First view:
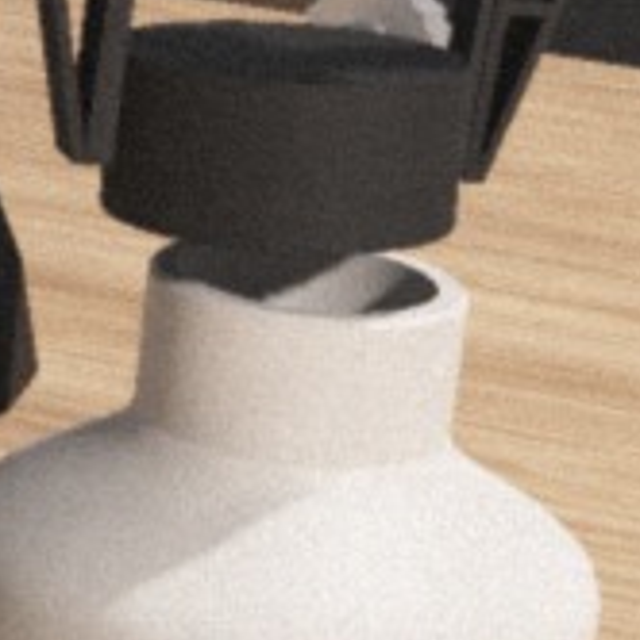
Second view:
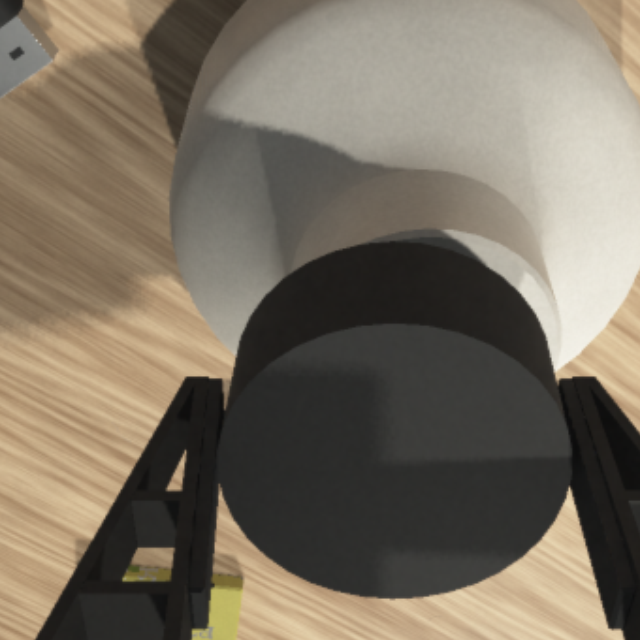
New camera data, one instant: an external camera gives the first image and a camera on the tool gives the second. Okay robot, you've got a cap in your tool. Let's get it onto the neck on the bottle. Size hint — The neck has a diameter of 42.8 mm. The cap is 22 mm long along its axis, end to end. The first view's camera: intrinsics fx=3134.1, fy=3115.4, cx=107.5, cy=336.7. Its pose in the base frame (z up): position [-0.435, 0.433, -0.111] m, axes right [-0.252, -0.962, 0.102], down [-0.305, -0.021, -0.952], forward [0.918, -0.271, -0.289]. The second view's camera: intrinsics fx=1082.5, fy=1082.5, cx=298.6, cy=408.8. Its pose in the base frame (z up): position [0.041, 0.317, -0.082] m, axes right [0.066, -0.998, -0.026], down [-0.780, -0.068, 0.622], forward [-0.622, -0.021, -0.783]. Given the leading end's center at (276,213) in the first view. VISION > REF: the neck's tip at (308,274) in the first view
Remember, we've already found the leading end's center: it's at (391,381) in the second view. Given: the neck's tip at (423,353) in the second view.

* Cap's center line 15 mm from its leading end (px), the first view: (284,101)
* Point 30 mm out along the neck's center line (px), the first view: (336,55)
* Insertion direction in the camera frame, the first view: [-0.10, 0.95, 0.29]
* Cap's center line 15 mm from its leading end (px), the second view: (392,443)
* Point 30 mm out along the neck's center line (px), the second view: (438,483)
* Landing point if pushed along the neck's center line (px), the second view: (389,349)
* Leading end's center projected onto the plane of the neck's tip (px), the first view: (269,272)
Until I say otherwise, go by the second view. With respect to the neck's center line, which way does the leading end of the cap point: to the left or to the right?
Right
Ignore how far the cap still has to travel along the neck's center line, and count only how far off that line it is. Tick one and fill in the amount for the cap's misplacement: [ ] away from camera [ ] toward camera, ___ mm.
Toward camera, 1.2 mm
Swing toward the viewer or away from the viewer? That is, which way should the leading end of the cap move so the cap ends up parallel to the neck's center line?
Toward
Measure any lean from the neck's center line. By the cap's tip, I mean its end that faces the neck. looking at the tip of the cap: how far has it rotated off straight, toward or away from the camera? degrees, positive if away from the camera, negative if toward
+2.7°
